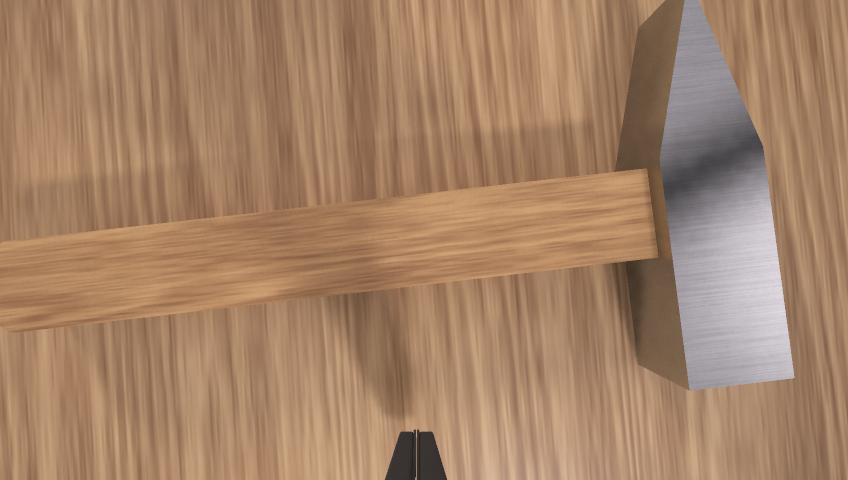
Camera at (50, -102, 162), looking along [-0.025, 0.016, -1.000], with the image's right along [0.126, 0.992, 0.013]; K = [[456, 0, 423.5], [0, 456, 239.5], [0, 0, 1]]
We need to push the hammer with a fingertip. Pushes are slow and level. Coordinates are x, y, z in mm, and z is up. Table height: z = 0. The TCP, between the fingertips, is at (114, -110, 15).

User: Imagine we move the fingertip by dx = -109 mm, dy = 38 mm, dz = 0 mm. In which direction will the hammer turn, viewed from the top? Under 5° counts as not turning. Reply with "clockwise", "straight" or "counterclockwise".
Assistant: clockwise
